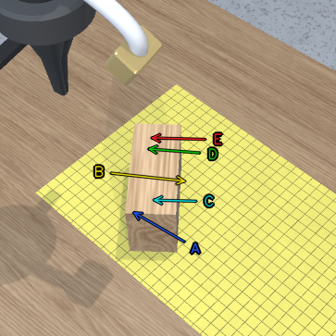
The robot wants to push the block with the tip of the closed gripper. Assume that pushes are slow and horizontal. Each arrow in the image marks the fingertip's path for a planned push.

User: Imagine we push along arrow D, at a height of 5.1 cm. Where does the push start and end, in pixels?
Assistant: From (199, 152) to (149, 149)

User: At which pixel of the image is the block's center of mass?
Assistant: (155, 187)

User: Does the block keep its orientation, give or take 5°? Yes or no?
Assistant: No
